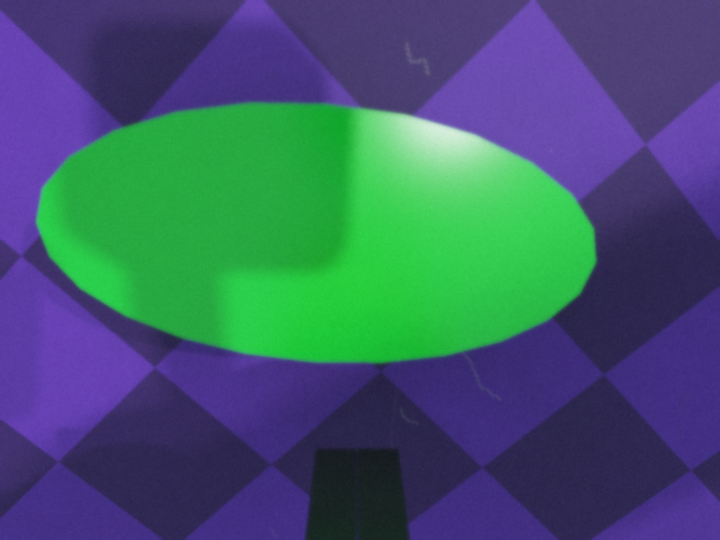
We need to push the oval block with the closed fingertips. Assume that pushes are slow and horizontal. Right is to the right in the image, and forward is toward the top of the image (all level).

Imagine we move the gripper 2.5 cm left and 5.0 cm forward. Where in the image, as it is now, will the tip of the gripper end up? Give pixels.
(227, 260)

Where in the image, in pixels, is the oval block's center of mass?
(325, 225)

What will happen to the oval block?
It slides, and turns clockwise by about 25° (seen from above).
